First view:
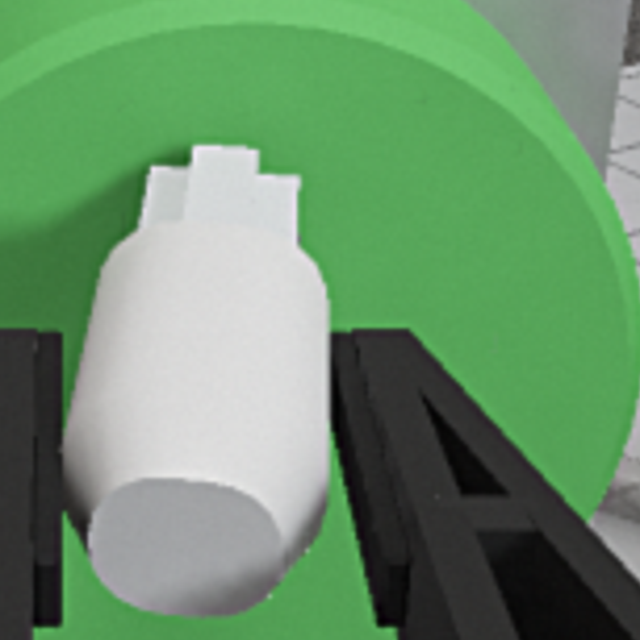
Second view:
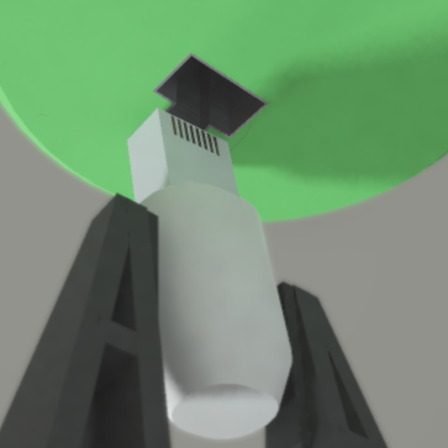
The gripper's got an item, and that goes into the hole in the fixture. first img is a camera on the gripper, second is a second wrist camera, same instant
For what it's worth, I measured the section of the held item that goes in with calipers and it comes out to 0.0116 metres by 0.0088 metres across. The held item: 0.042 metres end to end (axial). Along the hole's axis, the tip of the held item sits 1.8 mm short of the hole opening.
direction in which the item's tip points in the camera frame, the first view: [0.13, -0.36, 0.92]

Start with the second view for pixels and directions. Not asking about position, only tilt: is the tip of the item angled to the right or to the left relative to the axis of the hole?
left

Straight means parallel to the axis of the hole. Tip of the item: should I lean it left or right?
Right.

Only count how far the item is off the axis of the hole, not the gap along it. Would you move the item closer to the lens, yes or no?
Yes

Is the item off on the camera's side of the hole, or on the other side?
the other side
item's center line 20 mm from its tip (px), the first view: (207, 345)
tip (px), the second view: (177, 139)

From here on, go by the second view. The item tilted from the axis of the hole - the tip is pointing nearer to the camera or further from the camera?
nearer

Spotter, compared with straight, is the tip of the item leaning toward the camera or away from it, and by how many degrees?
Toward the camera, 2.1°
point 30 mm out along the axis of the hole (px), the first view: (256, 490)
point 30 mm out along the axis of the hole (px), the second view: (210, 273)
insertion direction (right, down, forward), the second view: [0.03, -0.72, 0.69]
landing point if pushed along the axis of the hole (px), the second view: (177, 130)
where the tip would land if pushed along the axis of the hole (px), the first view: (220, 196)
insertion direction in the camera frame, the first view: [0.00, -0.31, 0.95]
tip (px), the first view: (222, 206)
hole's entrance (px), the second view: (211, 97)
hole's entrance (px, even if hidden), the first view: (218, 276)

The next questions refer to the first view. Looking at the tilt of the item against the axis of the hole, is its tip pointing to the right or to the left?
right

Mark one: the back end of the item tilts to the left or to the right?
left
